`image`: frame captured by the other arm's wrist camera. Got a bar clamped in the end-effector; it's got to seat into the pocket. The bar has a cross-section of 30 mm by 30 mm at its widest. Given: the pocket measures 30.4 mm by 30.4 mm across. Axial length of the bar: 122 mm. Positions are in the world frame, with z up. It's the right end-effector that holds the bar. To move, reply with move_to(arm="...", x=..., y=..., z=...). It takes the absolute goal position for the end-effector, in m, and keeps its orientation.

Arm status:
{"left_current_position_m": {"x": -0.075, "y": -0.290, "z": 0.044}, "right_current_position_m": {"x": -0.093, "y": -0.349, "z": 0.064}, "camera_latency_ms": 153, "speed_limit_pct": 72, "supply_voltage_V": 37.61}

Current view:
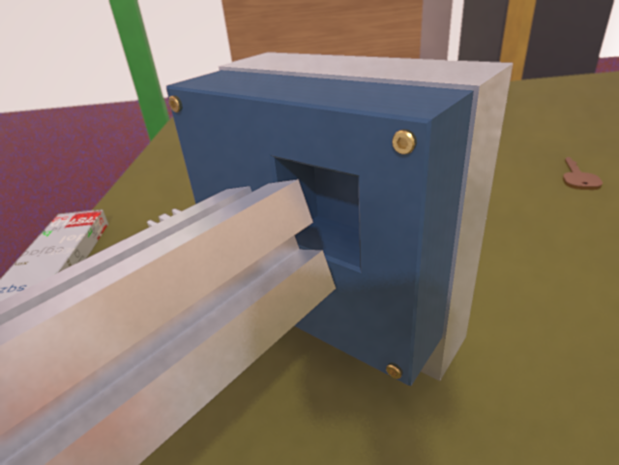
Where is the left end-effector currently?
{"x": -0.075, "y": -0.290, "z": 0.044}
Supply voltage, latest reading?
37.61 V
